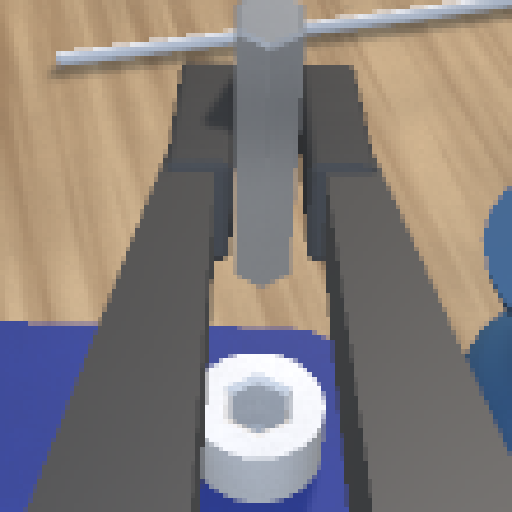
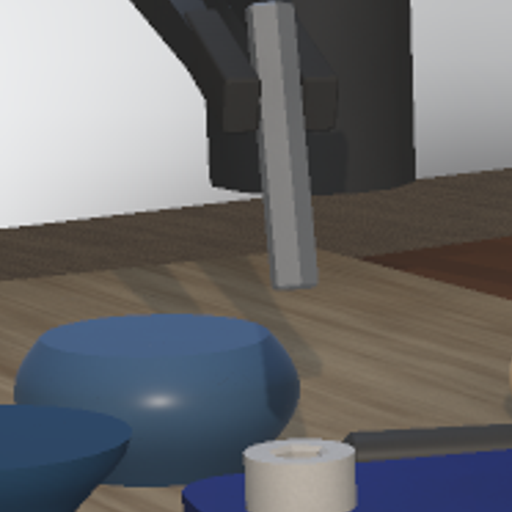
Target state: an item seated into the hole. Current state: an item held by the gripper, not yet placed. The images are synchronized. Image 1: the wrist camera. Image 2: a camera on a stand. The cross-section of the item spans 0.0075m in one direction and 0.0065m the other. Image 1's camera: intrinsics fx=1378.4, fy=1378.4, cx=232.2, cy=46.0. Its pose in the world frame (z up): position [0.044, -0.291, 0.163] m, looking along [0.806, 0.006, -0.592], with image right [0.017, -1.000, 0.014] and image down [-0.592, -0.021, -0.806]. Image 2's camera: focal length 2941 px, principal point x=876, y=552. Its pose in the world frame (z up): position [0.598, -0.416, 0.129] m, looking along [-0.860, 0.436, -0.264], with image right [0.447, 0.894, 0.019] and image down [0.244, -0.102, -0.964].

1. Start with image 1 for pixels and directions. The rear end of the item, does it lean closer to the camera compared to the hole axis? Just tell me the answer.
Yes
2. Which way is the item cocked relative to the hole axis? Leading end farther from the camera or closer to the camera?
Farther
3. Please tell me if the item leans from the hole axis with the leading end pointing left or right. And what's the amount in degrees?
0°
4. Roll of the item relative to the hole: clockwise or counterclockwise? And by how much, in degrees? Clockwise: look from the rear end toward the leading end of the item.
0°
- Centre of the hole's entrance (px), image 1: x=258, y=403
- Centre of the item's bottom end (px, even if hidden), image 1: x=261, y=262
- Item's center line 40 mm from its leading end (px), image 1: x=269, y=40
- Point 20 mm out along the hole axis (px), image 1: x=262, y=294
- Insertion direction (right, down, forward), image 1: [-0.01, 0.81, 0.59]
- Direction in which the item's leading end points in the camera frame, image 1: [0.00, 0.64, 0.76]
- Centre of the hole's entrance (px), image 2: x=299, y=451
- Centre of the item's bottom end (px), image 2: x=295, y=288
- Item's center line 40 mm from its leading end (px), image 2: x=271, y=27
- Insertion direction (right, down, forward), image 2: [-0.02, 0.96, 0.26]
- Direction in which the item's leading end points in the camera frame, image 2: [0.08, 1.00, 0.05]
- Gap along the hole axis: 25.7 mm
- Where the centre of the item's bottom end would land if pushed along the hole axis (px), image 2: x=300, y=451
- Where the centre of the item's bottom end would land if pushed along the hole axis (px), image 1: x=256, y=404
